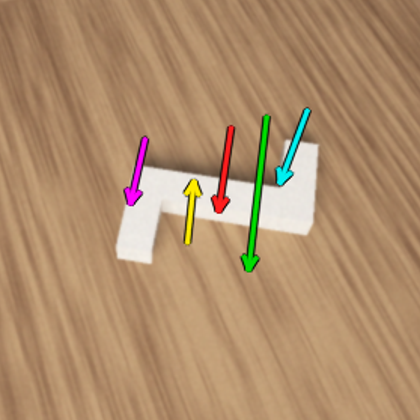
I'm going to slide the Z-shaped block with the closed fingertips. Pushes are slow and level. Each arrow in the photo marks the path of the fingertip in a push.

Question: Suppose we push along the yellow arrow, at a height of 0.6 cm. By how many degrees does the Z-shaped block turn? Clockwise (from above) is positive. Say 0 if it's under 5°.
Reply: 22
